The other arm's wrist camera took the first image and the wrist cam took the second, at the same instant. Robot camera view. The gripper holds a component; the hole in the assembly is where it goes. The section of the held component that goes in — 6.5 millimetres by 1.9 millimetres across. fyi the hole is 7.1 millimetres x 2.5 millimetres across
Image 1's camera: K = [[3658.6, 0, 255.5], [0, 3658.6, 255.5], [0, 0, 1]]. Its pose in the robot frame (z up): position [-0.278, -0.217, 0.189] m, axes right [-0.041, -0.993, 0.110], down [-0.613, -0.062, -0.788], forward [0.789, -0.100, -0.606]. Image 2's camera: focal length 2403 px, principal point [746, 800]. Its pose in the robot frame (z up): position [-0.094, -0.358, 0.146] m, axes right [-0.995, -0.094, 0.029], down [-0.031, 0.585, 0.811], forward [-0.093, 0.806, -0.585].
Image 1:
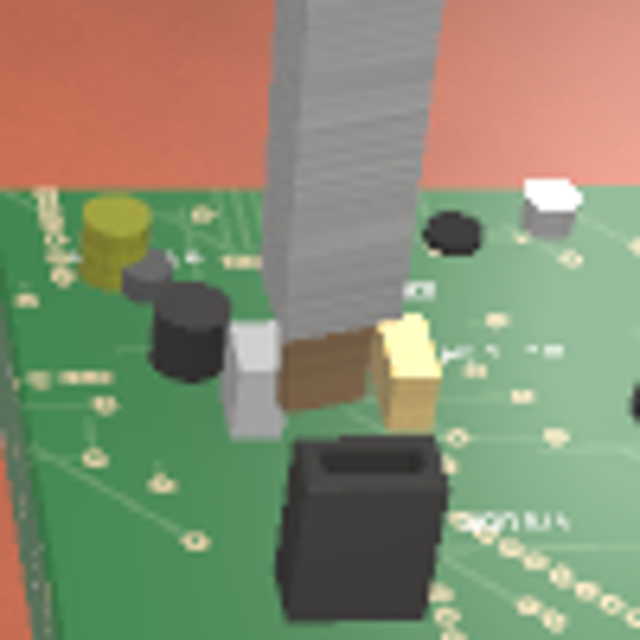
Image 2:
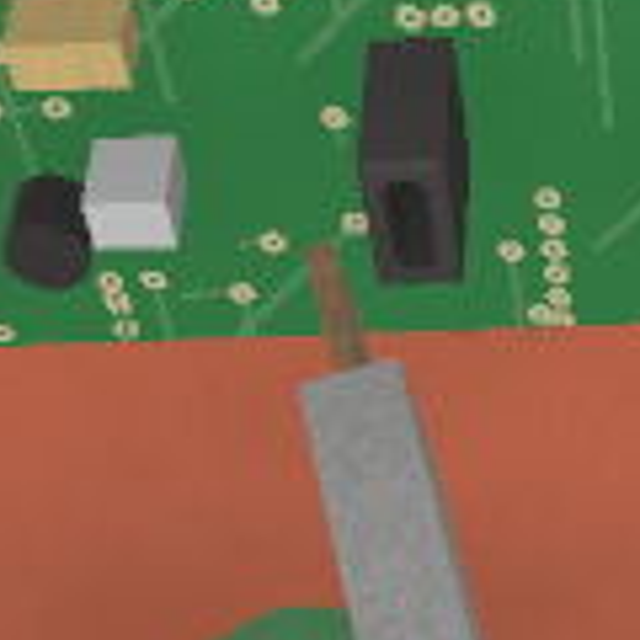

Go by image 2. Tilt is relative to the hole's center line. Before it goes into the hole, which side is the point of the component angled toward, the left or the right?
It's angled toward the left.

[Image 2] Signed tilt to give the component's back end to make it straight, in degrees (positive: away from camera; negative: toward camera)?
-3°

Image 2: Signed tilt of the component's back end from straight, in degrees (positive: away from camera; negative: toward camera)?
+3°

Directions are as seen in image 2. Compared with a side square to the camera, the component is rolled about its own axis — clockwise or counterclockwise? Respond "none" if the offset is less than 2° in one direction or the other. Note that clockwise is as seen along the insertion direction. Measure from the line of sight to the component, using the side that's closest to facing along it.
counterclockwise

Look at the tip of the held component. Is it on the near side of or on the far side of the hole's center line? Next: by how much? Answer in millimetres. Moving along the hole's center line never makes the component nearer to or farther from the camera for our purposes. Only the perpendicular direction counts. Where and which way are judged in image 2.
4.0 mm to the far side

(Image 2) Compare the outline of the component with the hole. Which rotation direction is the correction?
Clockwise

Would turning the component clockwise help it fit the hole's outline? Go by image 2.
Yes.
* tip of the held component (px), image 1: [320, 397]
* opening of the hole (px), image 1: [372, 459]
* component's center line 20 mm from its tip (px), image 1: [337, 221]
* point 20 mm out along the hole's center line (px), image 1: [411, 233]
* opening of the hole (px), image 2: [410, 228]
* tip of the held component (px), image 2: [330, 274]
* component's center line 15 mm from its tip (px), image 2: [373, 448]
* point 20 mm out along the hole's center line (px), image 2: [393, 450]
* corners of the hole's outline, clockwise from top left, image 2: [383, 186], [422, 185], [436, 269], [399, 270]
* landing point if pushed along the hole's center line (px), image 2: [331, 264]
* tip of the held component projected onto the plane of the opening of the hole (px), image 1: [319, 407]
